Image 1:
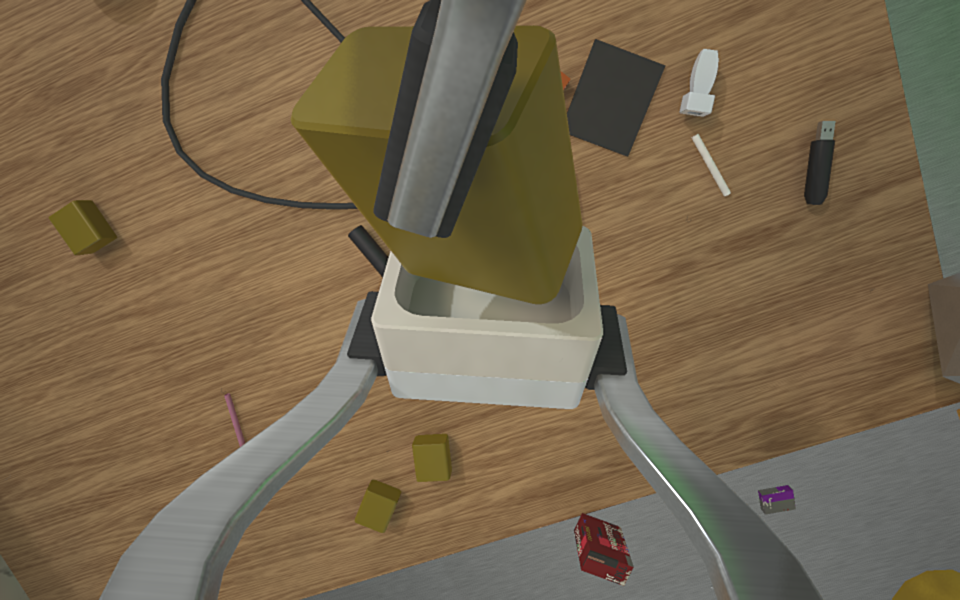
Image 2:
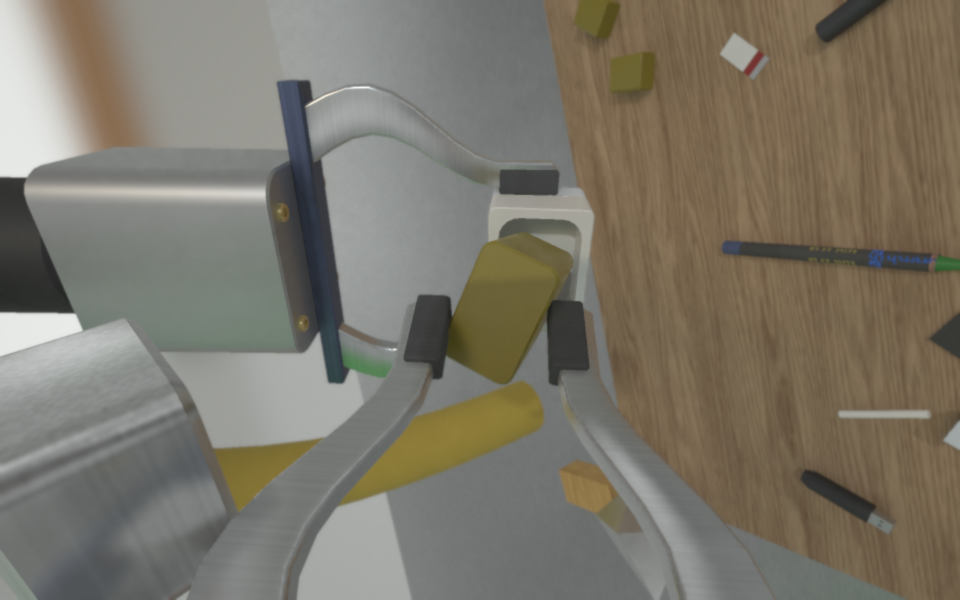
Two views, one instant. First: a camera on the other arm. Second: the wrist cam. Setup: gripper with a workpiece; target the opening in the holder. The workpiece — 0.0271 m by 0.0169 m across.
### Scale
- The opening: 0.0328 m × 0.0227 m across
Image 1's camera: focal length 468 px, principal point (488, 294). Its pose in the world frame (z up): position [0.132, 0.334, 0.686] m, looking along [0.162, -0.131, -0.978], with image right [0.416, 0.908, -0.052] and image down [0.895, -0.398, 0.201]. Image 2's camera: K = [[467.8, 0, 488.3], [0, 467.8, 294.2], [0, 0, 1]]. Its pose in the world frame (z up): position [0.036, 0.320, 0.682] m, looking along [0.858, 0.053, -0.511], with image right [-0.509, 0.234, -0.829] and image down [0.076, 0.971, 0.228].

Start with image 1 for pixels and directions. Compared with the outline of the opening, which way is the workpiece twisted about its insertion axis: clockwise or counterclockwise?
It's twisted clockwise.
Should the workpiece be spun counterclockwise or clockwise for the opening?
Counterclockwise
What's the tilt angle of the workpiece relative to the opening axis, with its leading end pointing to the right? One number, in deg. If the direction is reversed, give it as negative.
15
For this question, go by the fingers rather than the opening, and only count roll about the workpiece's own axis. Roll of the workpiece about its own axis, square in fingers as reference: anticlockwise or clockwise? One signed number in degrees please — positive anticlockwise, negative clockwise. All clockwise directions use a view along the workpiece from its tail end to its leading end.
-22
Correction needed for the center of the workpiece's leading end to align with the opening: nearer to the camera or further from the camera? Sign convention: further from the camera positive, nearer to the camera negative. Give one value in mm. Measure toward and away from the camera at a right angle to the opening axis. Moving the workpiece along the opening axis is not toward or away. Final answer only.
3.3
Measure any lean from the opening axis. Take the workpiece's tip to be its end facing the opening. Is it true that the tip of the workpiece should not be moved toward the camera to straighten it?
No
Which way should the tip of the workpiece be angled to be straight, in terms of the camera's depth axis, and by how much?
Toward the camera, 12°
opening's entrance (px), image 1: (490, 270)
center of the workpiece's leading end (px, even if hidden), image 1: (490, 245)
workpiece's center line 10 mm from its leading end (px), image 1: (473, 206)
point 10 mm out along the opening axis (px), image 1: (492, 228)
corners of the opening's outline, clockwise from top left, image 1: (411, 224), (578, 233), (586, 325), (388, 313)
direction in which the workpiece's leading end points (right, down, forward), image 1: [0.26, 0.47, 0.84]
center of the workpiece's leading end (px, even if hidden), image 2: (526, 288)
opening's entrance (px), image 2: (537, 274)
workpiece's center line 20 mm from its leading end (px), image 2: (509, 303)
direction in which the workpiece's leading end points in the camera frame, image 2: [0.26, -0.18, 0.95]
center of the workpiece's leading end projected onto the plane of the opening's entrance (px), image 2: (525, 274)
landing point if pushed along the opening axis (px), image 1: (489, 283)
